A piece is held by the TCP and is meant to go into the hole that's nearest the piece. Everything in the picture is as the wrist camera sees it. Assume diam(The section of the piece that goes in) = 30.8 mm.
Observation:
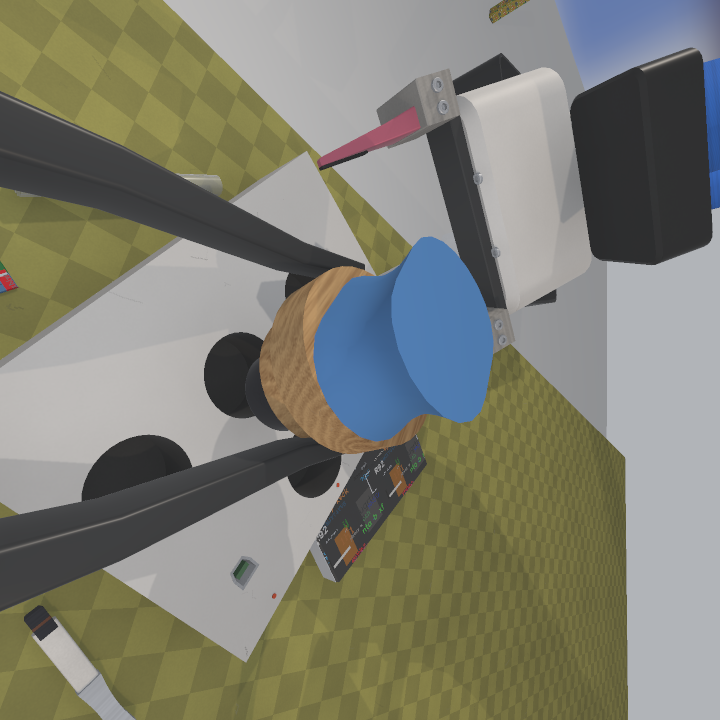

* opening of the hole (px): (244, 375)
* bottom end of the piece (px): (278, 392)
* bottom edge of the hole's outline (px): (246, 418)
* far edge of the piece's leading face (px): (306, 390)
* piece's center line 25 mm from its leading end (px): (320, 375)
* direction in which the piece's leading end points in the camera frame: [-0.72, 0.29, 0.63]
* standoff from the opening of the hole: 1.56 cm
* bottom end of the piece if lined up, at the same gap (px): (267, 373)
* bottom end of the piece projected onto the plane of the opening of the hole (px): (254, 393)
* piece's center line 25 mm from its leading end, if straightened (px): (322, 391)
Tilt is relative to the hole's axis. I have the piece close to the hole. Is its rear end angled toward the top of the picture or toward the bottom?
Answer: Top
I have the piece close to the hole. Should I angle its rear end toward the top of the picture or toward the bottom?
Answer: Bottom
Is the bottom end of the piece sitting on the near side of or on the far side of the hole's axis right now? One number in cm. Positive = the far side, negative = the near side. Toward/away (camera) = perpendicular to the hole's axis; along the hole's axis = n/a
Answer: +0.46
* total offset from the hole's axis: 0.90 cm
